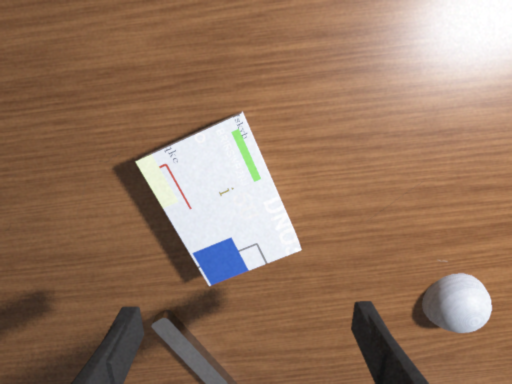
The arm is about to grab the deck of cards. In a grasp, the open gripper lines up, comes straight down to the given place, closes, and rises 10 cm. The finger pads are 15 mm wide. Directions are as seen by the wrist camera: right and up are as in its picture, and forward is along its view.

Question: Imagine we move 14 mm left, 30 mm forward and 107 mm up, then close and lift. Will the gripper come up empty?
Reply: Yes

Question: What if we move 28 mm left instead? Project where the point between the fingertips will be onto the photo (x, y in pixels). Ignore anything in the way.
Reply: (190, 318)

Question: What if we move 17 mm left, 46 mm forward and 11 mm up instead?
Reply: (224, 269)
